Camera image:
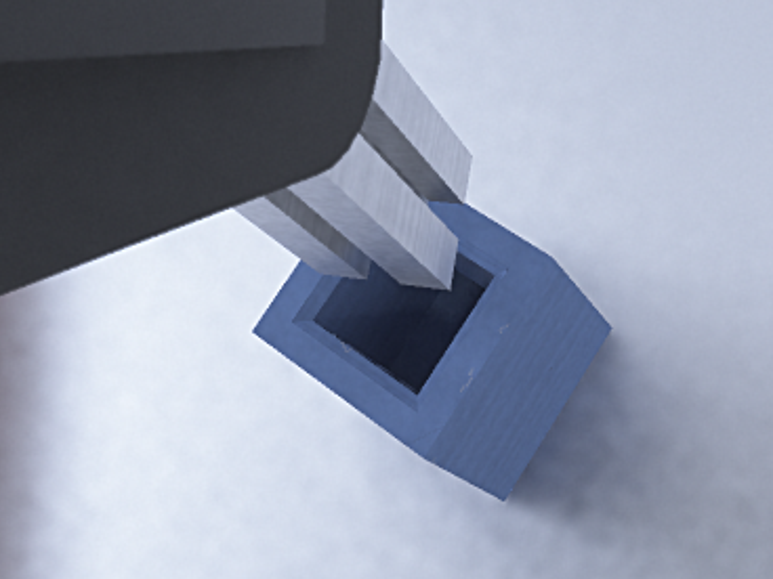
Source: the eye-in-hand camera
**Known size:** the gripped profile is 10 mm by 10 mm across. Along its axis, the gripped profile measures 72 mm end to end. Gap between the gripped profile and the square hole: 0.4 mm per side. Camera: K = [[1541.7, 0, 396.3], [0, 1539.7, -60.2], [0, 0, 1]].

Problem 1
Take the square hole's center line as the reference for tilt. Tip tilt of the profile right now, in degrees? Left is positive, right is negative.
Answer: +2.2°

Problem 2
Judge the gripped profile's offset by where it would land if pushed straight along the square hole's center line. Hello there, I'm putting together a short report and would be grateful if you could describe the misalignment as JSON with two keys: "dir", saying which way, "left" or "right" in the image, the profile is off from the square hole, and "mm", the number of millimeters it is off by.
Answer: {"dir": "right", "mm": 2.6}

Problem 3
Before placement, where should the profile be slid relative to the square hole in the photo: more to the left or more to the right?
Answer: It should be slid more to the left.

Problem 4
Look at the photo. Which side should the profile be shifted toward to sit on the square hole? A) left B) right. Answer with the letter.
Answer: A

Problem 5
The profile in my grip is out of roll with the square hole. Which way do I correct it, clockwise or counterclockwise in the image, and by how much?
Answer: Clockwise, by 25.0°.

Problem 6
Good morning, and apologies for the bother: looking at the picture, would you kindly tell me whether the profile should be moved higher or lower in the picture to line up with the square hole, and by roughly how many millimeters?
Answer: Lower, by 3.6 mm

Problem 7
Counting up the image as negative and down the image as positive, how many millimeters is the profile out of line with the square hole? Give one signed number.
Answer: -3.6 mm
